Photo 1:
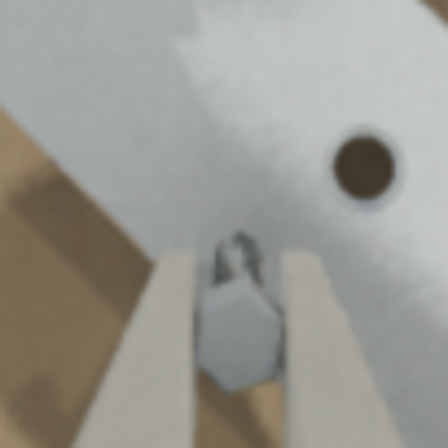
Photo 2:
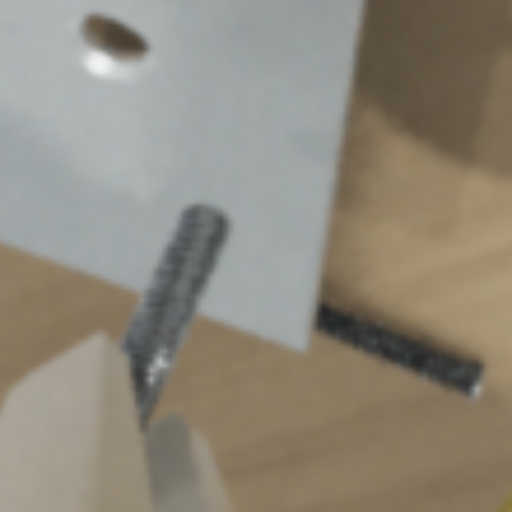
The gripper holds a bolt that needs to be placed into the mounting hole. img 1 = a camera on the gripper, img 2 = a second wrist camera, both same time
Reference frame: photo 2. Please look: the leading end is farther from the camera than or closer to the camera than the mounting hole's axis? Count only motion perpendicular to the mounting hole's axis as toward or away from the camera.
Farther

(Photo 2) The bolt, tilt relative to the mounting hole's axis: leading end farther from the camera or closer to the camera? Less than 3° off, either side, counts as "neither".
Farther

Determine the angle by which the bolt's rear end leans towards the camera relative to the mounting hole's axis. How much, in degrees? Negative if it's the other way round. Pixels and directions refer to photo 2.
5
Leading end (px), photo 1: (238, 256)
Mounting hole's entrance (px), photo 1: (364, 169)
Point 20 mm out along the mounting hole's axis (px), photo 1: (366, 199)
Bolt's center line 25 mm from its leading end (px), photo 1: (238, 341)
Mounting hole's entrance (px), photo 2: (109, 47)
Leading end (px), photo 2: (208, 219)
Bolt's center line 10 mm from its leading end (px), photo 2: (158, 327)
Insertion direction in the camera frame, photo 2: [0.38, -0.71, 0.59]
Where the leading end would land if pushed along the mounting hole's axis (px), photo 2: (250, 125)
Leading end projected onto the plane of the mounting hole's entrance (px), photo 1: (244, 239)
